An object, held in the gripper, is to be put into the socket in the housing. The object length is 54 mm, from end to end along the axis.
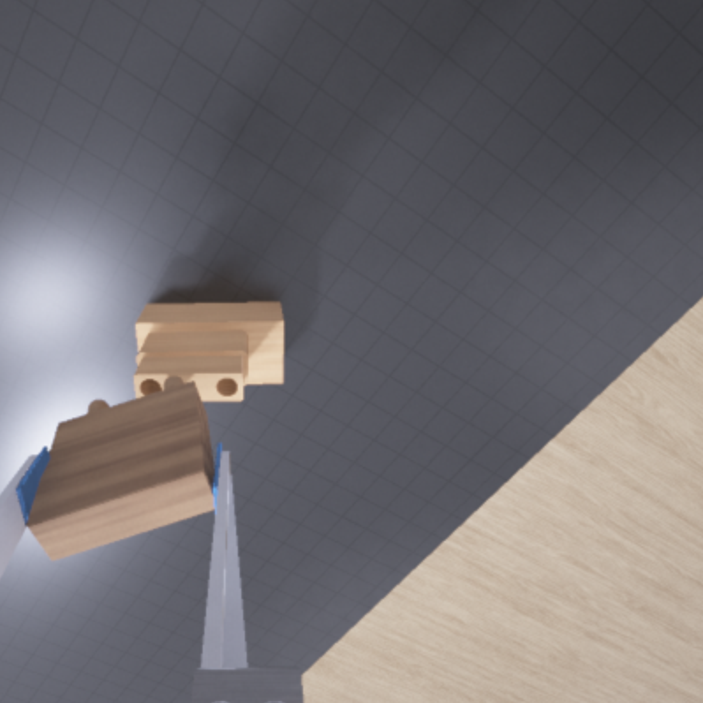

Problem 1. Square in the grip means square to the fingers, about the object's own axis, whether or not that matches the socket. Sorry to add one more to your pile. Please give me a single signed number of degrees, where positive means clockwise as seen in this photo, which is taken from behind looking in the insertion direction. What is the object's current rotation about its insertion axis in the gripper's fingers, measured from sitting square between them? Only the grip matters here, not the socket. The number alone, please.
-13
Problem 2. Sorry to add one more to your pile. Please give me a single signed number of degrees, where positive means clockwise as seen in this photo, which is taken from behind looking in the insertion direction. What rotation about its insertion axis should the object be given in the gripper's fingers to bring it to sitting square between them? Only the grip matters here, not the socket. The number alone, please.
13
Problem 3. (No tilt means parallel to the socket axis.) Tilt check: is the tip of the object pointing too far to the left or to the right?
left
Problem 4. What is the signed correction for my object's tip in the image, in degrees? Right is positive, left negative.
10°
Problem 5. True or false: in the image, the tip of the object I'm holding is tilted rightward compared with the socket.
False
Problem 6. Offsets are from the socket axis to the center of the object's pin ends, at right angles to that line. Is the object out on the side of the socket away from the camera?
Yes
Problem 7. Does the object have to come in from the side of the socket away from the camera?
Yes
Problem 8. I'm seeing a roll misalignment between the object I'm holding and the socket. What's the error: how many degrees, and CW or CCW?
14° CCW
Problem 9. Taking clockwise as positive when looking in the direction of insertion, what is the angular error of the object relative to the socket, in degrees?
-14°
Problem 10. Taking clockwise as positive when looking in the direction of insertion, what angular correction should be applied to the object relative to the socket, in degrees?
14°
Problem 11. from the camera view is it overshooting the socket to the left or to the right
to the left
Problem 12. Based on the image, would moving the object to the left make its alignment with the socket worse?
Yes
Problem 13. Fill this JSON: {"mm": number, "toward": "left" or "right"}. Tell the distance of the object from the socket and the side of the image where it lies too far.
{"mm": 17, "toward": "left"}
